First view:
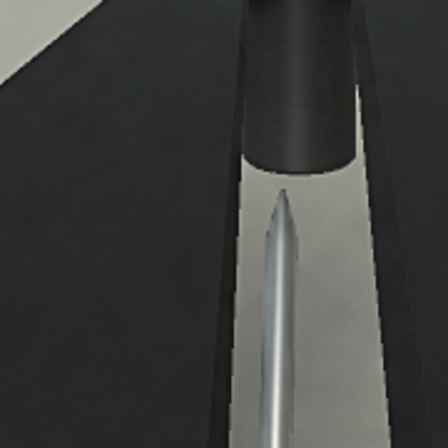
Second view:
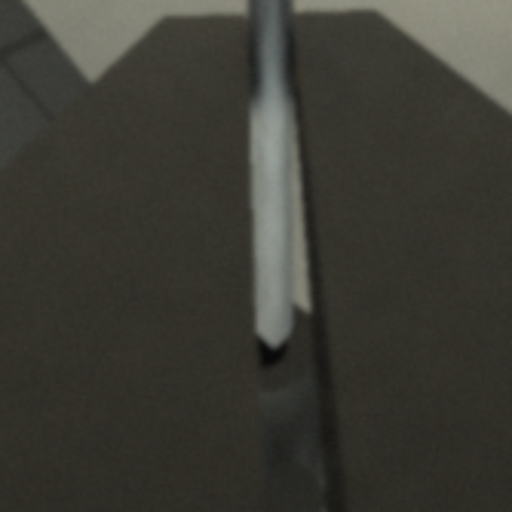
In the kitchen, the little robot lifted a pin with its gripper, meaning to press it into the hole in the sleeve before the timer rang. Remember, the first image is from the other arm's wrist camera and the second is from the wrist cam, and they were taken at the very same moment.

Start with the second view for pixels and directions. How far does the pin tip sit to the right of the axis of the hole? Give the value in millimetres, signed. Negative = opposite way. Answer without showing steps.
+1

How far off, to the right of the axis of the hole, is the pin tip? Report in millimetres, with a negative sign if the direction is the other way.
+1

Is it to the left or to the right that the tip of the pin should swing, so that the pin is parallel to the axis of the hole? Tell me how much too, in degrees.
0°

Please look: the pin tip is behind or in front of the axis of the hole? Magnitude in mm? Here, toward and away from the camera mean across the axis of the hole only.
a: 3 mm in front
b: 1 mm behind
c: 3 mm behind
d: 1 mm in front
d

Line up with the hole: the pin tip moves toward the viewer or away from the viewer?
away

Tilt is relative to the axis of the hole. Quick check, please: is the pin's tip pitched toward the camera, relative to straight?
No

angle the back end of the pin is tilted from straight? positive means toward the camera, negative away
+2°
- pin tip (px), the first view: [282, 189]
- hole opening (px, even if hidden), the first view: [299, 160]
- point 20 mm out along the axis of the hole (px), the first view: [298, 418]
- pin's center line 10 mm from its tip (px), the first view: [279, 321]
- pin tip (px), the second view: [274, 344]
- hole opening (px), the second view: [264, 344]
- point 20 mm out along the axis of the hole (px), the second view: [261, 213]
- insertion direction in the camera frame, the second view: [0.03, 0.50, 0.86]
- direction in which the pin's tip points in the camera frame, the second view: [0.03, 0.47, 0.88]
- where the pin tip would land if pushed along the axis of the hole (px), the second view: [274, 357]
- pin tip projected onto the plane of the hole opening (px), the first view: [282, 161]
